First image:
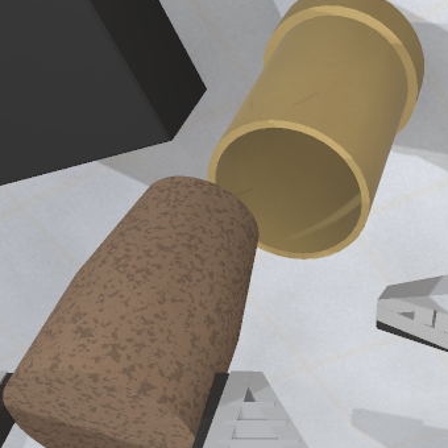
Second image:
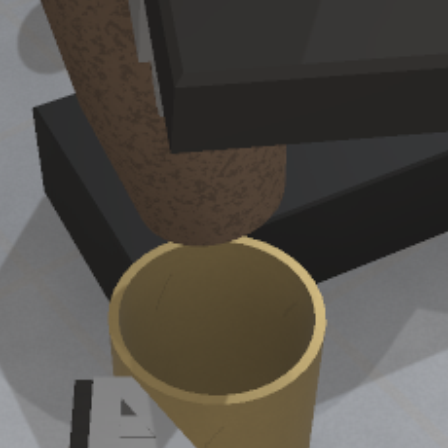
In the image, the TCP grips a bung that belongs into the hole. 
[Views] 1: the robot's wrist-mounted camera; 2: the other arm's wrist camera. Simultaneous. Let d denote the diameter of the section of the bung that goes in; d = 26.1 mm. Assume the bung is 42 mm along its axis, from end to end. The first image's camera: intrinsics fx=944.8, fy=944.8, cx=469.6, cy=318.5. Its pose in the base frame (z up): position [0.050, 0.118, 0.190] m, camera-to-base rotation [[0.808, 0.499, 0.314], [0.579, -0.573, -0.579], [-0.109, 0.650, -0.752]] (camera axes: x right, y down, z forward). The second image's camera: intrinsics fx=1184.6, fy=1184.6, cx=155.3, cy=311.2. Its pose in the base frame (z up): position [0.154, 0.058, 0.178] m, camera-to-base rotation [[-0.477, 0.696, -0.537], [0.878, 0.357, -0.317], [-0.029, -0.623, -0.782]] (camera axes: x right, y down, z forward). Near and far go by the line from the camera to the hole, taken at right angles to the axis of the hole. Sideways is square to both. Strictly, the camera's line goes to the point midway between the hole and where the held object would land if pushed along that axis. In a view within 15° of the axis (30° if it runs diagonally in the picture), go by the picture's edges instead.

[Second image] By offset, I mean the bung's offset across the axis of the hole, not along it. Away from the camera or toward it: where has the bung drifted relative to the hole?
Away from it
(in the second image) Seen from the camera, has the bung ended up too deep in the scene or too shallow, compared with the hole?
Too deep
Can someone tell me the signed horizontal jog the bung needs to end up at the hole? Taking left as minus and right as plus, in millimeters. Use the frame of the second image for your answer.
+1.0 mm
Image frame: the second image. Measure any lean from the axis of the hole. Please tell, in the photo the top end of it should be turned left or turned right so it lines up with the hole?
right
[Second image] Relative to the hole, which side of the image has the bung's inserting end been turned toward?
Right
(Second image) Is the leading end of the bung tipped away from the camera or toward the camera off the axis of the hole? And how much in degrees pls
1 degree toward
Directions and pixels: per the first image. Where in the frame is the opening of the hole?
(288, 193)
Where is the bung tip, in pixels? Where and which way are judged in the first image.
(201, 220)
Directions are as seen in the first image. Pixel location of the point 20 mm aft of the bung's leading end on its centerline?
(158, 310)
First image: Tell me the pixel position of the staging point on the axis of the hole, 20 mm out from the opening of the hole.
(257, 261)
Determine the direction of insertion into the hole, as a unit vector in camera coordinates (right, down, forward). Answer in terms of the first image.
[0.11, -0.65, 0.75]
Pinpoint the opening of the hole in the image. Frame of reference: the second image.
(216, 314)
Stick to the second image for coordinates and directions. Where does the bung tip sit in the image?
(210, 190)
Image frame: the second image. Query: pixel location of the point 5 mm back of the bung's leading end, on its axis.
(204, 163)
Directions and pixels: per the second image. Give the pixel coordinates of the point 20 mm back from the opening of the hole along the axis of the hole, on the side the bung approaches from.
(218, 211)
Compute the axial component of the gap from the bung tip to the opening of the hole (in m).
0.0111
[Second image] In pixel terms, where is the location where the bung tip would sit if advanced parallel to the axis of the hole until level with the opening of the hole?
(209, 246)
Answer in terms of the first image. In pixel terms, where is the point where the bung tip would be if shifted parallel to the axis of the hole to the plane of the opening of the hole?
(221, 184)
